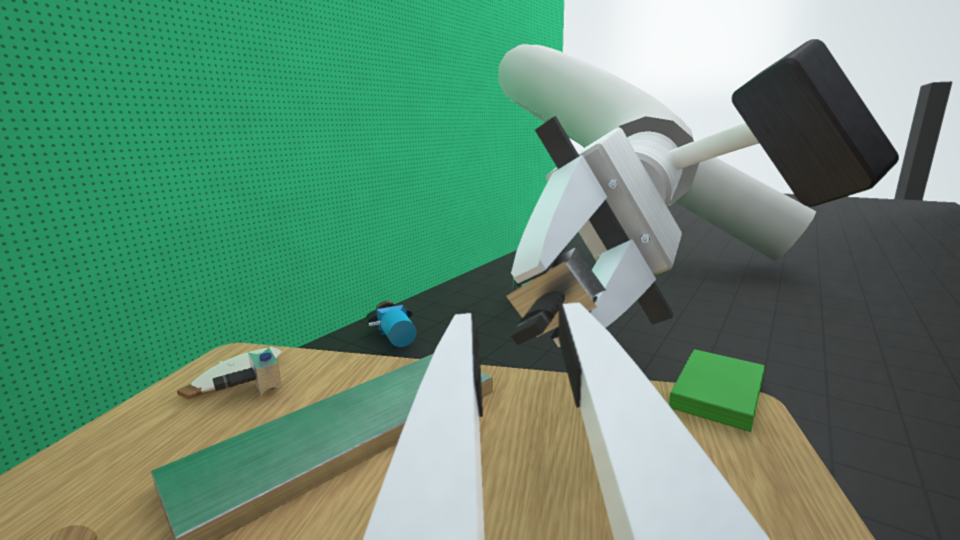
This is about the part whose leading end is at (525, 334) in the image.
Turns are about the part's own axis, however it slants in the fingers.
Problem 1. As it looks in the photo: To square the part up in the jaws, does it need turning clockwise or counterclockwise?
Clockwise
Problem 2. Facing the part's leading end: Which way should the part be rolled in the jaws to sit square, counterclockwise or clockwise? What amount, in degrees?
5° clockwise
